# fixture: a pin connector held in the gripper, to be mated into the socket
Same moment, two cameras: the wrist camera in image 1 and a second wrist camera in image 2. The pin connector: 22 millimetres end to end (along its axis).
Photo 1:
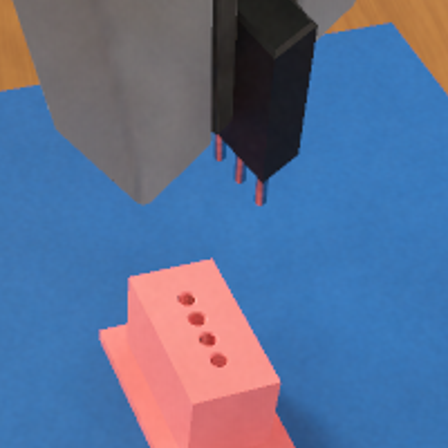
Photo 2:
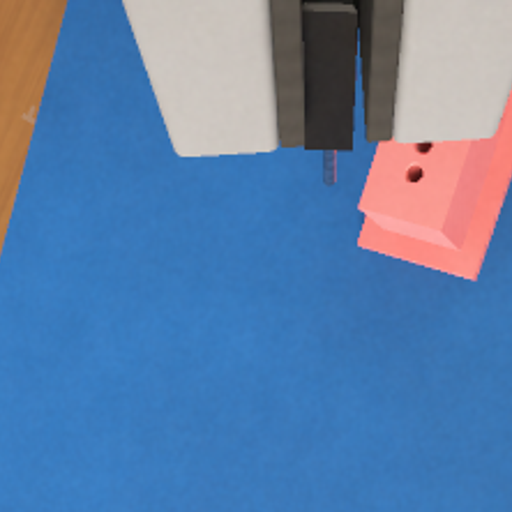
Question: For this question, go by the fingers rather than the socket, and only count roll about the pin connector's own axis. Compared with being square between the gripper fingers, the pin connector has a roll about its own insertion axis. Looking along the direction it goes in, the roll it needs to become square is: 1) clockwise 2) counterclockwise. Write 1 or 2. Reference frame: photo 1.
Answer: 2
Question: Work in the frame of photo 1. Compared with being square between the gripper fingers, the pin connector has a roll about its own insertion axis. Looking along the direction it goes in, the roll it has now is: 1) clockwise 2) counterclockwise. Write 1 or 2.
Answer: 1
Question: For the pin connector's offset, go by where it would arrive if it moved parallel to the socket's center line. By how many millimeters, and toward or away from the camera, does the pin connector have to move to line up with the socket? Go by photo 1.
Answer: 6.1 mm toward the camera.
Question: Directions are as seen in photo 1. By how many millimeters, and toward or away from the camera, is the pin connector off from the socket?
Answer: 6.1 mm away from the camera.
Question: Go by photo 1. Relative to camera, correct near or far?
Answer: Near
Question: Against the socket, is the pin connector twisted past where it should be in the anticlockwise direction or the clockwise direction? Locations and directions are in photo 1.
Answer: anticlockwise
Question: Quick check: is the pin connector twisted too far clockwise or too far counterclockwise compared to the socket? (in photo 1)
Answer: counterclockwise
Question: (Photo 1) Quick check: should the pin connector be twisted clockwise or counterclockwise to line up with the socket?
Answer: clockwise
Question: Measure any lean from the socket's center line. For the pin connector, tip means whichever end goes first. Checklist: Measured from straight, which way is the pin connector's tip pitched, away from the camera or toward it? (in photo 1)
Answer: The tip is pitched 23.1° away from the camera.
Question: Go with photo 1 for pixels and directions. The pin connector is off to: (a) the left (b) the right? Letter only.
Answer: b
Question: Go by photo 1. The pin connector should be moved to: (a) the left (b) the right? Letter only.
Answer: a
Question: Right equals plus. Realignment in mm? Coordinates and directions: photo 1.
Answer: -0.7 mm
